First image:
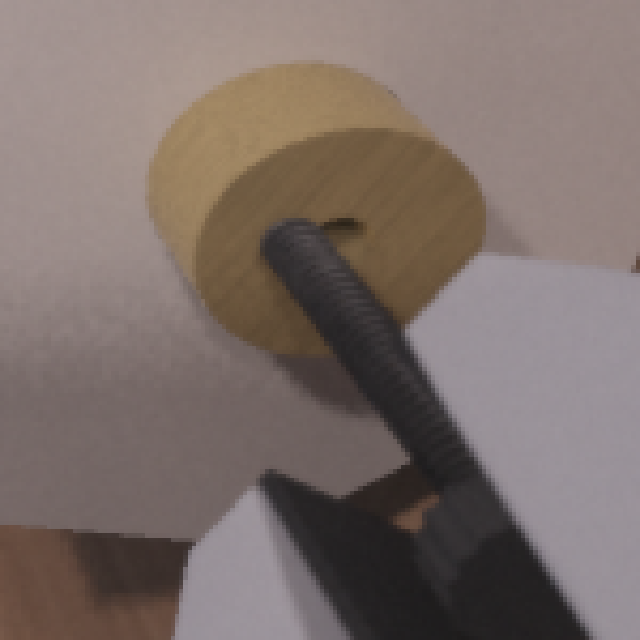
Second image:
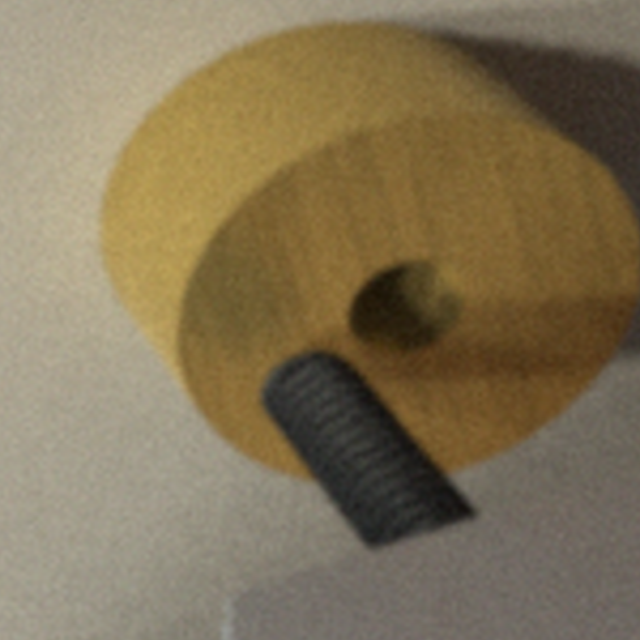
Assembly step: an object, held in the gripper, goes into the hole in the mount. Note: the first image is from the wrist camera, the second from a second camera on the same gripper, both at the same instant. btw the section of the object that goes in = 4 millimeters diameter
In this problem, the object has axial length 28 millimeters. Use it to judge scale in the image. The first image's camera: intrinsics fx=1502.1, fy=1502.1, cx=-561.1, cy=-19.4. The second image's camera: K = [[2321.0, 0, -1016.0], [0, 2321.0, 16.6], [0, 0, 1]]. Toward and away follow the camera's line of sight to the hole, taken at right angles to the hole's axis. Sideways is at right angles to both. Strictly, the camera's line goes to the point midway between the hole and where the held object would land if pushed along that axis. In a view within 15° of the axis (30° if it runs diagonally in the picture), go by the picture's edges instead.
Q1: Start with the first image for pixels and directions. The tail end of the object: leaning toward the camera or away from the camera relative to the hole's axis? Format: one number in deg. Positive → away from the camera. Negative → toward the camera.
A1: 0
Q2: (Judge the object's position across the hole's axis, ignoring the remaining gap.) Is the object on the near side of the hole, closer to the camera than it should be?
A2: Yes
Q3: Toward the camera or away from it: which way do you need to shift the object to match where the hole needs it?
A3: Away
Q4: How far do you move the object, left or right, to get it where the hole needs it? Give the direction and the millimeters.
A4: 2.1 mm right
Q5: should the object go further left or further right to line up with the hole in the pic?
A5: further right
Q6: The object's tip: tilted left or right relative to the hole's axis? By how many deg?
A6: 0°
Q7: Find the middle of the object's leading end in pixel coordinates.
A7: [289, 240]
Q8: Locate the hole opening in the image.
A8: [338, 246]
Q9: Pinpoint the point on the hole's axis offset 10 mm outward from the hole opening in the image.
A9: [416, 342]
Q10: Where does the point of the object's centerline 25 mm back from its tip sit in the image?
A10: [513, 530]
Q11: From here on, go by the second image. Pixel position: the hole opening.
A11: [406, 307]
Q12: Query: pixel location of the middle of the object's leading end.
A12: [307, 387]
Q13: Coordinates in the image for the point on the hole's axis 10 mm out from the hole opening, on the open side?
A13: [533, 447]
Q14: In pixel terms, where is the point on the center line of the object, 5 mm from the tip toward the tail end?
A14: [364, 458]
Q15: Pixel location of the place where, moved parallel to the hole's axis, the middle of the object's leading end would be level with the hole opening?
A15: [279, 352]
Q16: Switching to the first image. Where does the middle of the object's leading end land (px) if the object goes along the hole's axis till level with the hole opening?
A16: [272, 217]
